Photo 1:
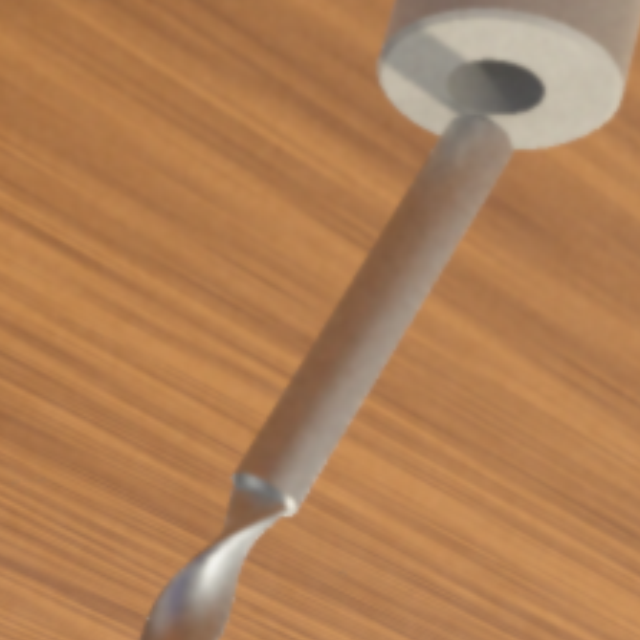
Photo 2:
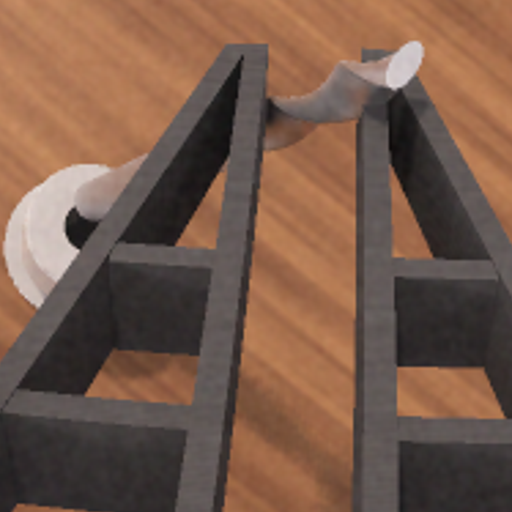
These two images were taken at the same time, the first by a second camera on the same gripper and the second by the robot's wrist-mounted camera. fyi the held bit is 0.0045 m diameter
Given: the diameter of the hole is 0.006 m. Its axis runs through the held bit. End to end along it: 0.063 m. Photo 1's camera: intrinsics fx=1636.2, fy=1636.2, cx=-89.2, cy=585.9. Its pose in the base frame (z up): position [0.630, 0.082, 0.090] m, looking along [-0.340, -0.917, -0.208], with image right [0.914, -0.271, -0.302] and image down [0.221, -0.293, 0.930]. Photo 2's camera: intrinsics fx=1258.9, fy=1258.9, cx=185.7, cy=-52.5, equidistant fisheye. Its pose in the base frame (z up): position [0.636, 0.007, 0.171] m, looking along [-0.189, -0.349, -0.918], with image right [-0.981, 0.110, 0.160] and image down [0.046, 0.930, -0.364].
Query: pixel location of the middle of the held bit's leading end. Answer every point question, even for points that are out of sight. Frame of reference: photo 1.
(483, 134)
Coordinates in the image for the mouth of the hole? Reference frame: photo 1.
(495, 87)
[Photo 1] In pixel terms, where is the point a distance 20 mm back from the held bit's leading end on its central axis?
(328, 387)
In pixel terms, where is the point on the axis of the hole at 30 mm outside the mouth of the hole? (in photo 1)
(379, 528)
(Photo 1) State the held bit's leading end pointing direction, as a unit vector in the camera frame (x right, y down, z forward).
[0.53, -0.83, 0.15]
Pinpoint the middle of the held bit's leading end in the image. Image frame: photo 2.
(91, 201)
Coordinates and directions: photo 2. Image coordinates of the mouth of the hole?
(90, 226)
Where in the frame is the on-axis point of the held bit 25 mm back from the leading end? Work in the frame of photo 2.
(180, 163)
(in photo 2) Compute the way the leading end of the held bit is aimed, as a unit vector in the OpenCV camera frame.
[-0.41, 0.32, 0.85]
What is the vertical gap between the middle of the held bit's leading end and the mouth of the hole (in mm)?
1.7
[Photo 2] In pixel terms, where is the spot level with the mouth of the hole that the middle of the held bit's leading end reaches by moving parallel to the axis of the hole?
(90, 204)
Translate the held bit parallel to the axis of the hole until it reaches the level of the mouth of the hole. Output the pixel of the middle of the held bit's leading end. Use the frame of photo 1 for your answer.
(489, 111)
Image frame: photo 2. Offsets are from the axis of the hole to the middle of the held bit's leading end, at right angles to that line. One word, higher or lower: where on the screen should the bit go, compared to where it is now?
lower
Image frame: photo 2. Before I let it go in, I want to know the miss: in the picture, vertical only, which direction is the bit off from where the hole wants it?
Up
